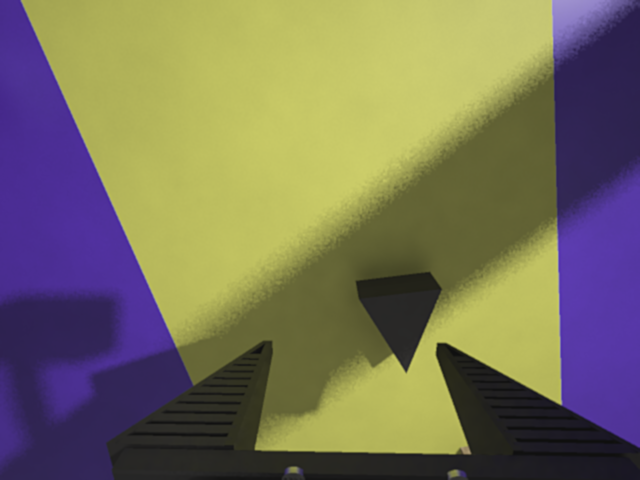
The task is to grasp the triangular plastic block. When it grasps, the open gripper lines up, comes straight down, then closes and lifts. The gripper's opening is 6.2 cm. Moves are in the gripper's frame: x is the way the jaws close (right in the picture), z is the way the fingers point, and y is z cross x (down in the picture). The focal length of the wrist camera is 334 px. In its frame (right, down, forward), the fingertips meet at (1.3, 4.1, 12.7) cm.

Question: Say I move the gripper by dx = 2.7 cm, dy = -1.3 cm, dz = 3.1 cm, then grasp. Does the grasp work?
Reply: No
